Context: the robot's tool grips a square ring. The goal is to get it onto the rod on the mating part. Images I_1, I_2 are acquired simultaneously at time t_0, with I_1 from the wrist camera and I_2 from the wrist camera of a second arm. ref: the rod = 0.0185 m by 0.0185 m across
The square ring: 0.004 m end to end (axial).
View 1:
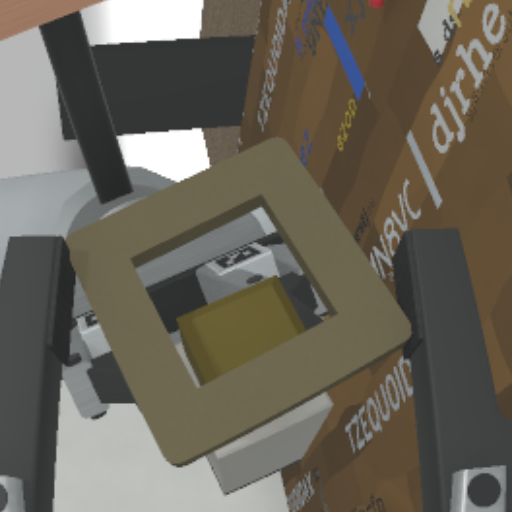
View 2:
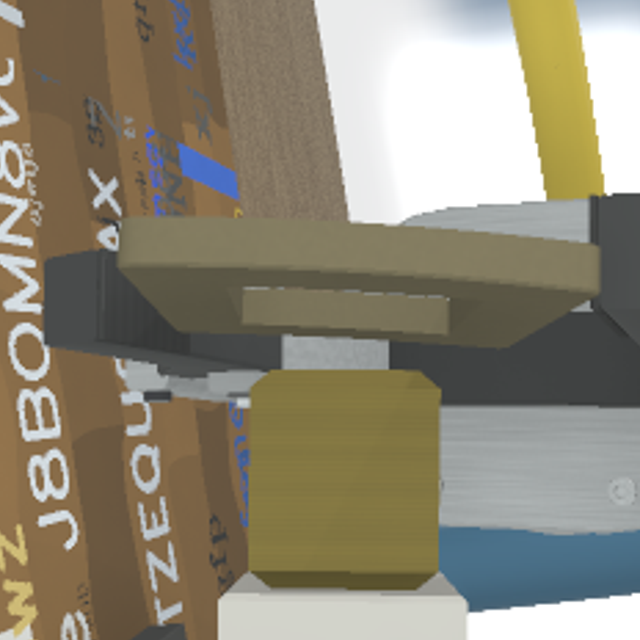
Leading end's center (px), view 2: [350, 312]
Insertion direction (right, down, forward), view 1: [0.03, 0.48, 0.88]
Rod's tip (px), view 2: [345, 376]
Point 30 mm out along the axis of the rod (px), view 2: [347, 111]
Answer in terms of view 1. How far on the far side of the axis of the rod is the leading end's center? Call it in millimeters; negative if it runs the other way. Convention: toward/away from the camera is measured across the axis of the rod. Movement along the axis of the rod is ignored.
5.1
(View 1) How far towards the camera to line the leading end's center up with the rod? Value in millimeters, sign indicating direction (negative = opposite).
5.1
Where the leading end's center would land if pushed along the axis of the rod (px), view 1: [232, 309]
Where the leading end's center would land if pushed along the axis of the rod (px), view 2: [349, 370]
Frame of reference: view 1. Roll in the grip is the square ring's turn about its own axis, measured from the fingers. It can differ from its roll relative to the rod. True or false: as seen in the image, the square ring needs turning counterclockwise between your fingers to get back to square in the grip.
False
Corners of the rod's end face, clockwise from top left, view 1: [191, 319], [271, 284], [311, 360], [228, 398]
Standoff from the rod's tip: 6.0 mm
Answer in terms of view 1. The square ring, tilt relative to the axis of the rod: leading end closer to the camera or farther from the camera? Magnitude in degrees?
Farther, 0.8 degrees
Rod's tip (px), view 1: [250, 340]
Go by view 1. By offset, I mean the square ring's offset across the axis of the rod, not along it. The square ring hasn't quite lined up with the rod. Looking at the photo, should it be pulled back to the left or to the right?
It should be pulled back to the right.
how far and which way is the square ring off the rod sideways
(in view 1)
2.9 mm left
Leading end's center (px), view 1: [232, 296]
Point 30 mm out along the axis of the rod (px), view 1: [254, 260]
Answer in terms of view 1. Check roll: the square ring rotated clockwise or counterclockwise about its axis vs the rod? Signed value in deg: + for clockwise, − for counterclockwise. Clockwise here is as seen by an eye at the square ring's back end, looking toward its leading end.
-2.9
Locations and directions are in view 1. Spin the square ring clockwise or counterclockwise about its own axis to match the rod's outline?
Clockwise
